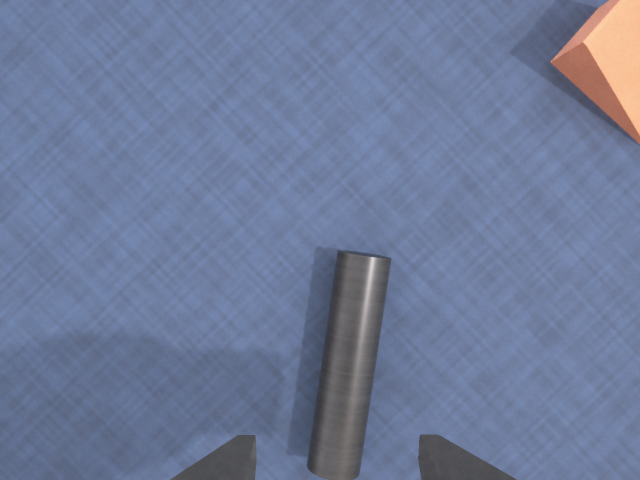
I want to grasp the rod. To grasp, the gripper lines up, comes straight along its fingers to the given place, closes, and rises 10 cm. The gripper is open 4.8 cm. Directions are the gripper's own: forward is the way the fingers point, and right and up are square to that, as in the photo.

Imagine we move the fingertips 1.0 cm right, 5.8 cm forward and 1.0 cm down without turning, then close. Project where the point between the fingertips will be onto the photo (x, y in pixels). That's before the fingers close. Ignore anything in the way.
(356, 374)

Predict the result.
It slips out of the fingers as they lift.

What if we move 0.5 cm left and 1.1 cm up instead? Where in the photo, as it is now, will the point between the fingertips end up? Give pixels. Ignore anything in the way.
(319, 415)
